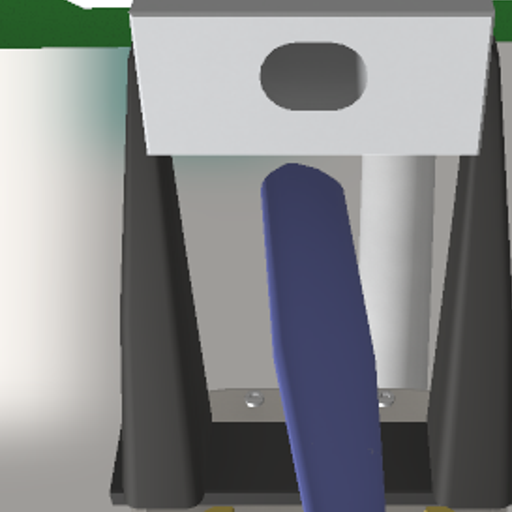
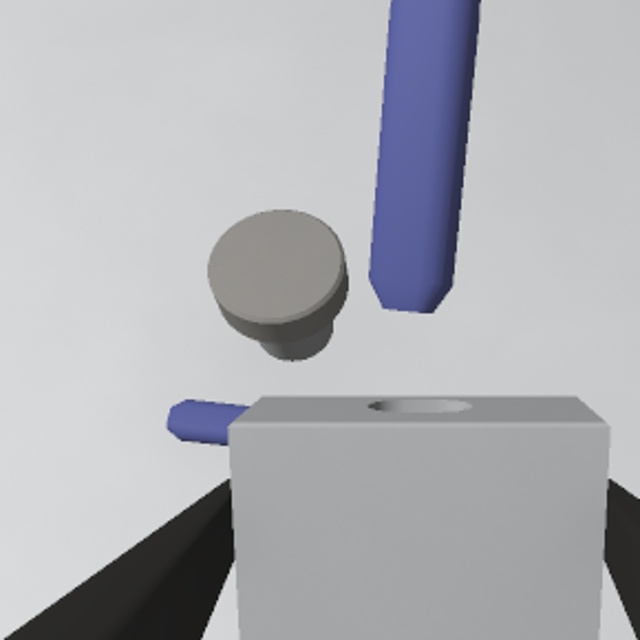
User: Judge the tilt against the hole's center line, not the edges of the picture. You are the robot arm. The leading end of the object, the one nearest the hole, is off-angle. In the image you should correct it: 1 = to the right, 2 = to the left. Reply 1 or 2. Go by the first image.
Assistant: 1
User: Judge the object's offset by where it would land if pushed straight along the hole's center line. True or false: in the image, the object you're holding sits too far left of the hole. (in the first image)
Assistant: True
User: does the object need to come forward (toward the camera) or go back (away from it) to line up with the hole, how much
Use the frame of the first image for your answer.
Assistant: forward, 8.3 mm
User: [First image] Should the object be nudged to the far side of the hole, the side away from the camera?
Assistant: No
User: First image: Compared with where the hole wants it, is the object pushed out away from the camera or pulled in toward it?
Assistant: Pushed out
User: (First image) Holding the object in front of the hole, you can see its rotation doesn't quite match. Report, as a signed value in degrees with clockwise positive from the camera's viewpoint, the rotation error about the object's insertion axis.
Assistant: +19 degrees
